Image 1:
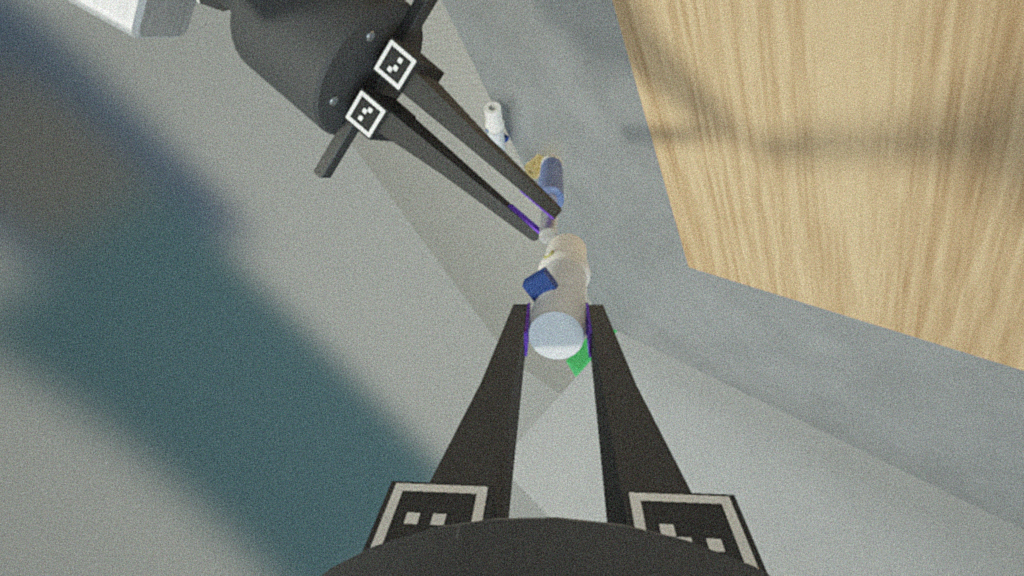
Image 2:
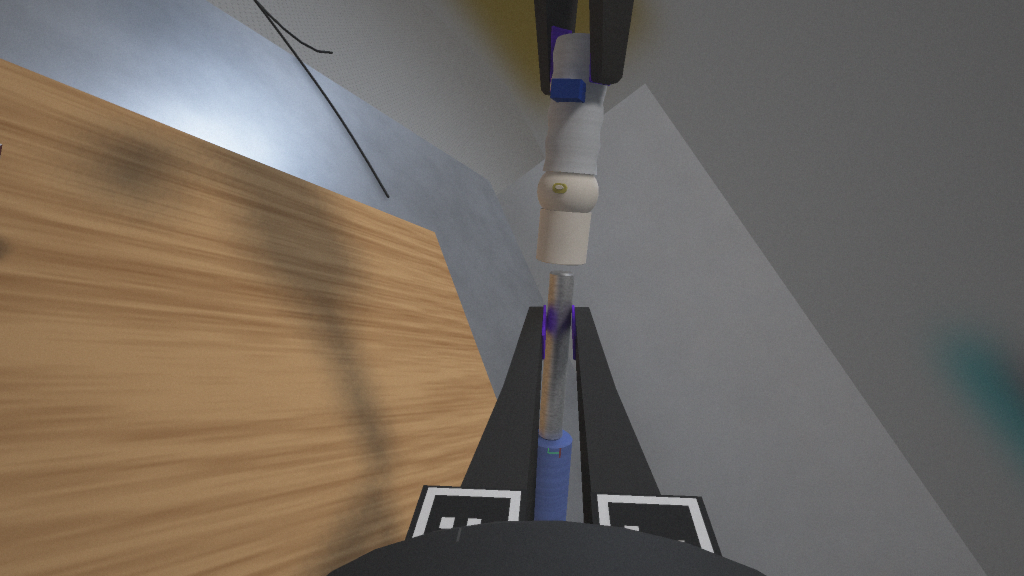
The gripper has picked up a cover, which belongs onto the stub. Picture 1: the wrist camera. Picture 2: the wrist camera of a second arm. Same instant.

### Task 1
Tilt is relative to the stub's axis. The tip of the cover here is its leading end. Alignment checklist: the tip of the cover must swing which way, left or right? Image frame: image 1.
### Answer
left
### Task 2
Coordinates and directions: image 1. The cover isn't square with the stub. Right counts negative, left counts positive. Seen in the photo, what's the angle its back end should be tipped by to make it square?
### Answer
-4°
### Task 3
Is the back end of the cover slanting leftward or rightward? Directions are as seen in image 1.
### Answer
It slants leftward.
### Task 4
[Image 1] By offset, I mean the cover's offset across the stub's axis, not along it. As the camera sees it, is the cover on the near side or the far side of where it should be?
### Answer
the far side
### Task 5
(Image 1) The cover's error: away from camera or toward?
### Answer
Away from the camera.
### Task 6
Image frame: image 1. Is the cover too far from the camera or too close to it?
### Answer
Too far from the camera, by 6 mm.
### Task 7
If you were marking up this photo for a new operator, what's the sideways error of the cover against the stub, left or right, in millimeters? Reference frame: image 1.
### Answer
Right, 9 mm
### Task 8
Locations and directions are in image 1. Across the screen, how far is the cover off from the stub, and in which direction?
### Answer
9 mm to the right
